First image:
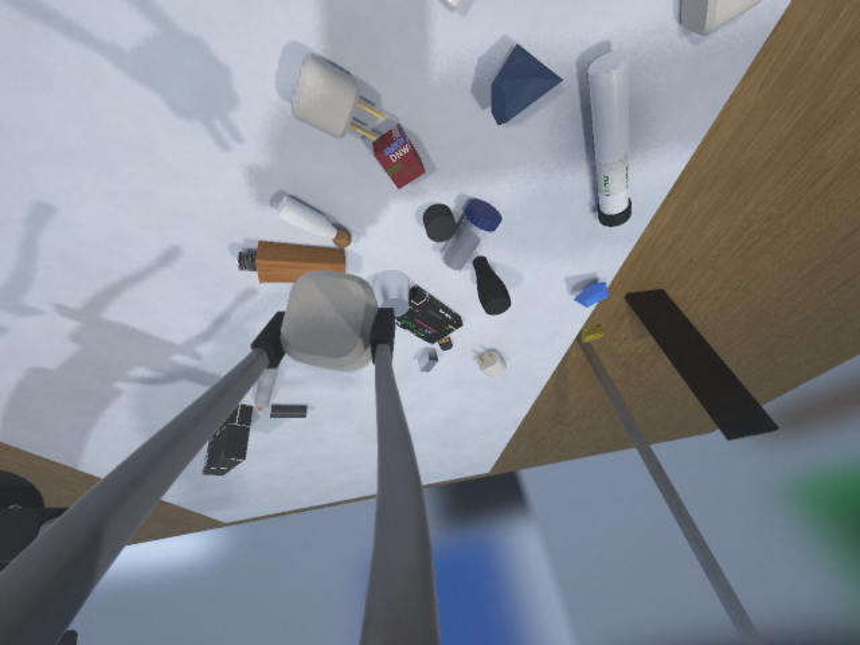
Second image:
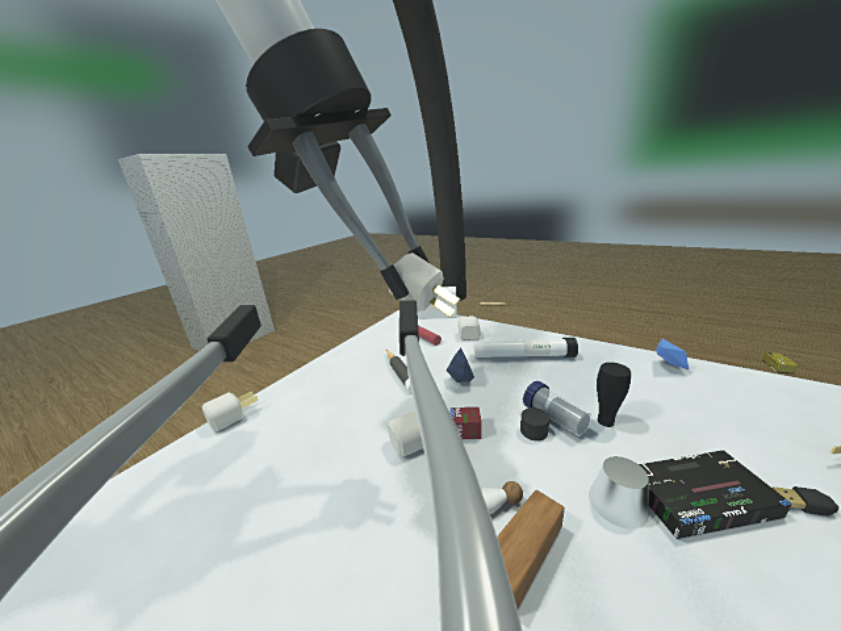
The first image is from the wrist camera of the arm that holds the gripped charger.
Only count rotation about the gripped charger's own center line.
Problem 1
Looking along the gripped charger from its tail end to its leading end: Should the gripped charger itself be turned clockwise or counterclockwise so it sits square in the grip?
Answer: Counterclockwise

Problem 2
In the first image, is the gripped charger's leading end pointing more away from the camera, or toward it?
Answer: Away

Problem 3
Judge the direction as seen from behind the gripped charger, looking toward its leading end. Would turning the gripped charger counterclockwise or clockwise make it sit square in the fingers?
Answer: Counterclockwise

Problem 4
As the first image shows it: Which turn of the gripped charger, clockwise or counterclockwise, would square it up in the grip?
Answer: Counterclockwise
